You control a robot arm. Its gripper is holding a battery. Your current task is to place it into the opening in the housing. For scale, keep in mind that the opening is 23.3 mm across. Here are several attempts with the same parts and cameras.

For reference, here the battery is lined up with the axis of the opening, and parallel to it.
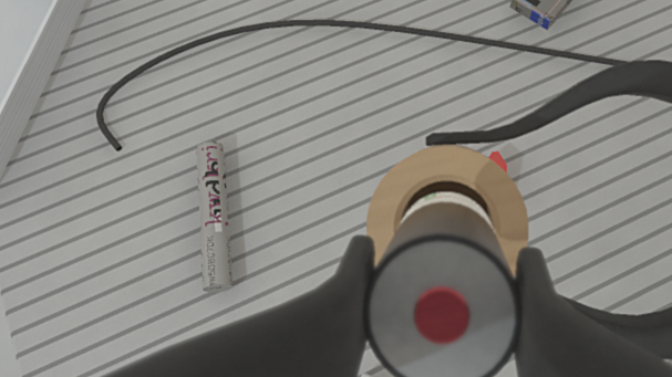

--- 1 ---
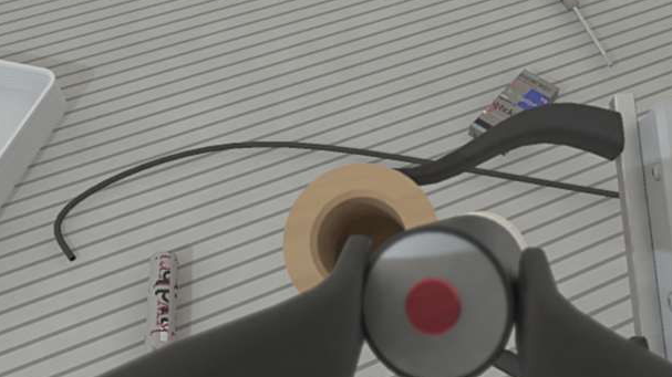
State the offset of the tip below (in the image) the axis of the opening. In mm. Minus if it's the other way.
6.8

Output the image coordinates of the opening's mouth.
(361, 240)

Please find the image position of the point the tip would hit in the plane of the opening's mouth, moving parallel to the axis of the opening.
(476, 267)

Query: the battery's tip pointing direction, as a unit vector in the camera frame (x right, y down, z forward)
[0.21, 0.10, 0.97]

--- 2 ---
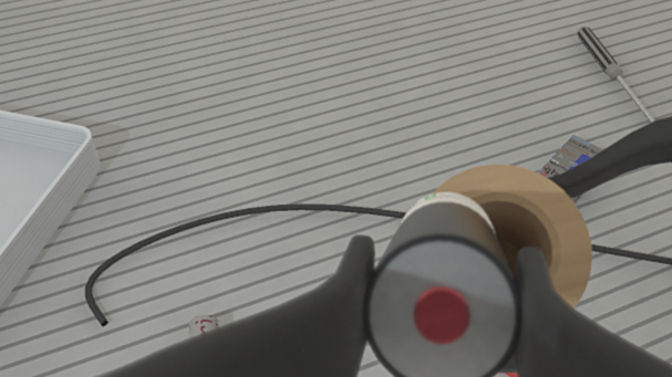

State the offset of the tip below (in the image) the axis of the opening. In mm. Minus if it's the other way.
-1.0

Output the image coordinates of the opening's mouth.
(501, 248)

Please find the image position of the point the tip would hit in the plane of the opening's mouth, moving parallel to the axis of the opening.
(445, 244)

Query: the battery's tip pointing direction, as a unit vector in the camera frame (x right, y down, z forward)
[0.09, 0.03, 1.00]

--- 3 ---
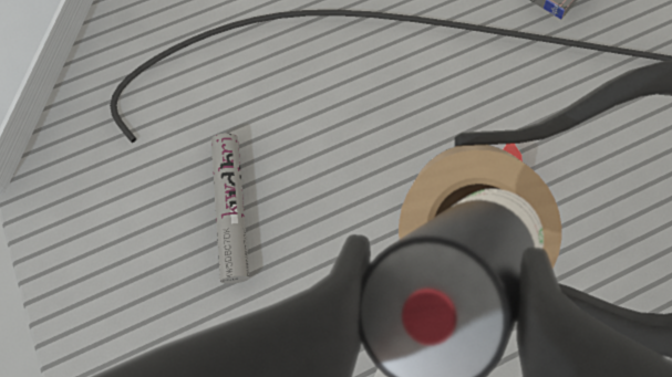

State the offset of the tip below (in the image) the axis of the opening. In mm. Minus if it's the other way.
-2.1

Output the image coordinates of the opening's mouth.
(479, 231)

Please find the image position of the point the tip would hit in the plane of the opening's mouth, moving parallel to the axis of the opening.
(490, 222)

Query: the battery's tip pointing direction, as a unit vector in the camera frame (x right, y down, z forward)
[0.26, 0.01, 0.97]

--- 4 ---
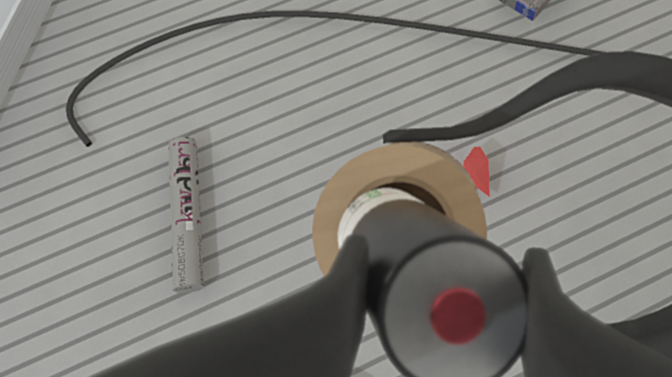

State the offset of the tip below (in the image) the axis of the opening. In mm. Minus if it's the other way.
-0.3

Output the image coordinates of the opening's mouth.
(398, 233)

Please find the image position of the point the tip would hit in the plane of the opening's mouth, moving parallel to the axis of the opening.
(388, 231)

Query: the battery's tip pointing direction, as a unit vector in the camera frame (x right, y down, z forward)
[-0.13, 0.01, 0.99]

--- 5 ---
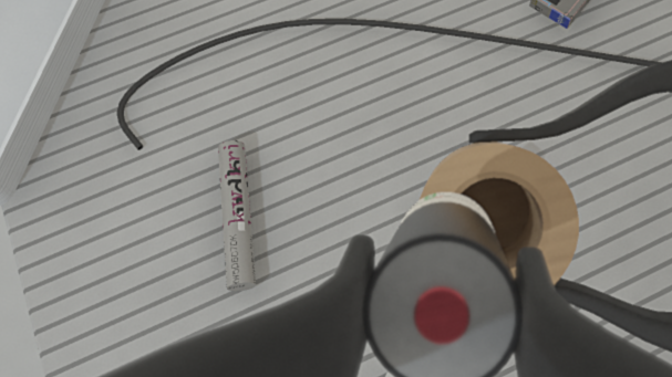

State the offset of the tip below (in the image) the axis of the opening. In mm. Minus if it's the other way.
0.7

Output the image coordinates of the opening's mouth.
(496, 224)

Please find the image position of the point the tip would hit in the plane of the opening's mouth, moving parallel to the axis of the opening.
(446, 227)

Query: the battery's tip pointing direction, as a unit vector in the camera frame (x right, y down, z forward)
[0.09, 0.03, 1.00]
